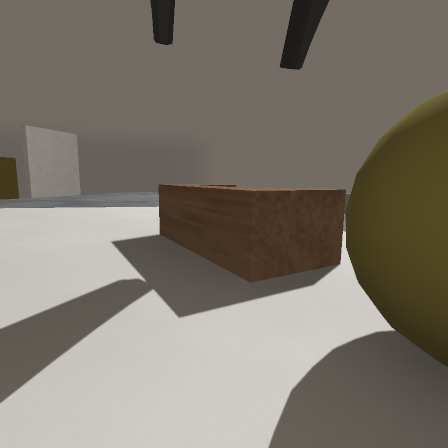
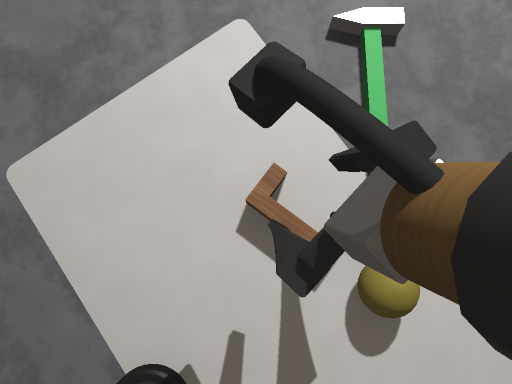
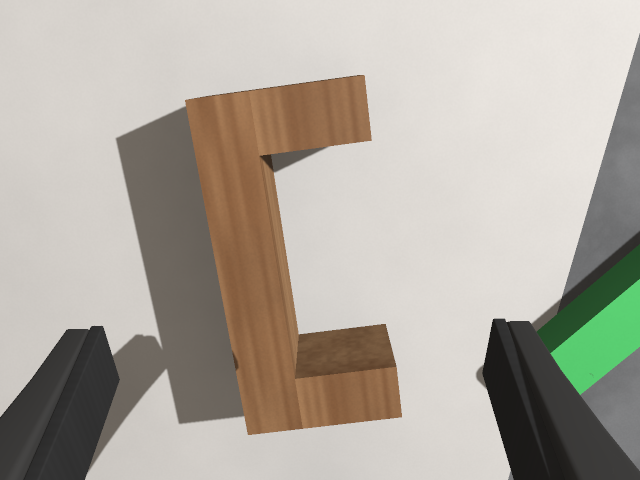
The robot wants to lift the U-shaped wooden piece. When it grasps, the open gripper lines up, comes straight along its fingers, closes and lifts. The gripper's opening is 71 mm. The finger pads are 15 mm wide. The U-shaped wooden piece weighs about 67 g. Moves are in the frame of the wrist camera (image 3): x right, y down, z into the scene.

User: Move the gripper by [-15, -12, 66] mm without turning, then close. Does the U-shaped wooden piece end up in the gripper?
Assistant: No.
